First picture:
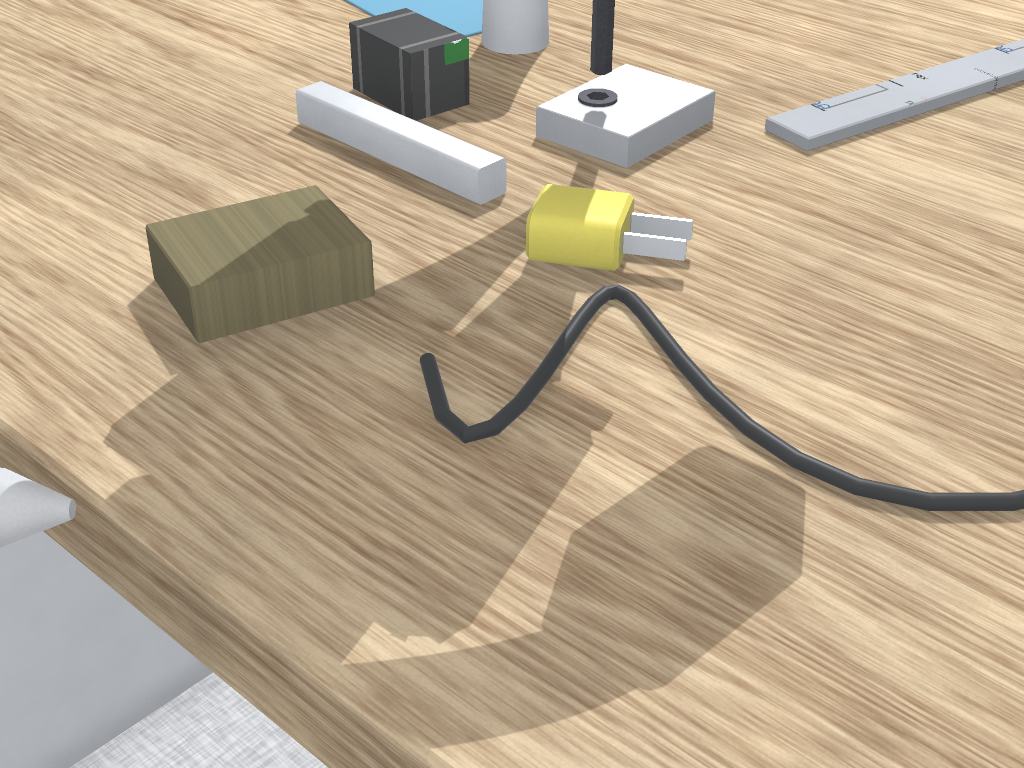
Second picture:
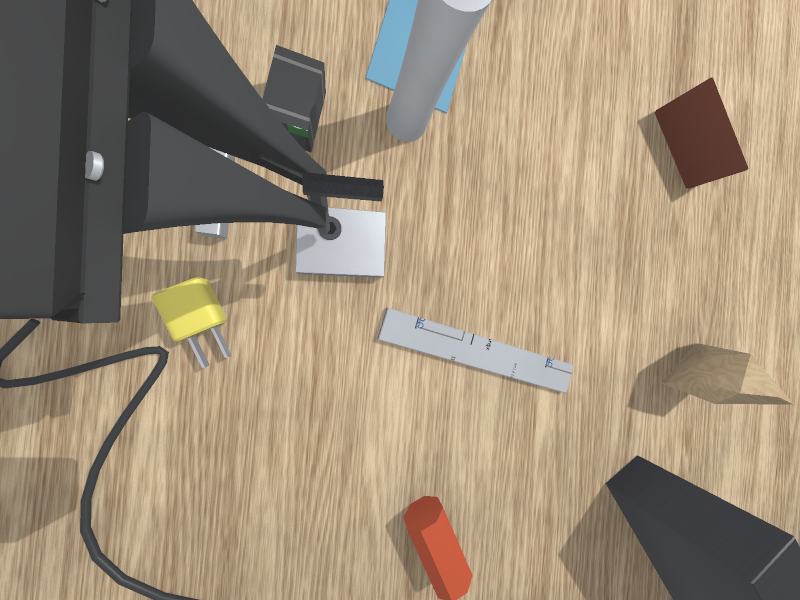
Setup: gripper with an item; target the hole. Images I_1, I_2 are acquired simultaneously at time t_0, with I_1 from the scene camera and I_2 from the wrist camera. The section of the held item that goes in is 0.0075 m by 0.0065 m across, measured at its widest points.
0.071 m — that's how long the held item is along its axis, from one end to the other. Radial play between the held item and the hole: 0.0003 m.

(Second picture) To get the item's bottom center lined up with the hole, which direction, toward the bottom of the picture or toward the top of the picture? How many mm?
up, 3 mm
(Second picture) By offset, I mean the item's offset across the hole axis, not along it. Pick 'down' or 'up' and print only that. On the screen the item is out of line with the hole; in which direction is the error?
down
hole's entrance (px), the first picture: [597, 95]
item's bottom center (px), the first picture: [600, 71]
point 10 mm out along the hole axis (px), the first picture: [599, 68]
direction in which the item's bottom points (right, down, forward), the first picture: [0.00, 0.82, 0.57]
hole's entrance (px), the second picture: [329, 227]
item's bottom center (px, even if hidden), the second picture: [323, 228]
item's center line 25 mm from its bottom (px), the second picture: [321, 216]
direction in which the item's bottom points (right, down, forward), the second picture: [-0.20, 0.00, 0.98]
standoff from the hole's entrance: 11 mm
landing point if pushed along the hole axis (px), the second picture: [324, 232]
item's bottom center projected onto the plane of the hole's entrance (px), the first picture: [599, 100]
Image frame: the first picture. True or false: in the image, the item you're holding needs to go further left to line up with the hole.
True
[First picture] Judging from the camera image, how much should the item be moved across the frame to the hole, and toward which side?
1 mm toward the left
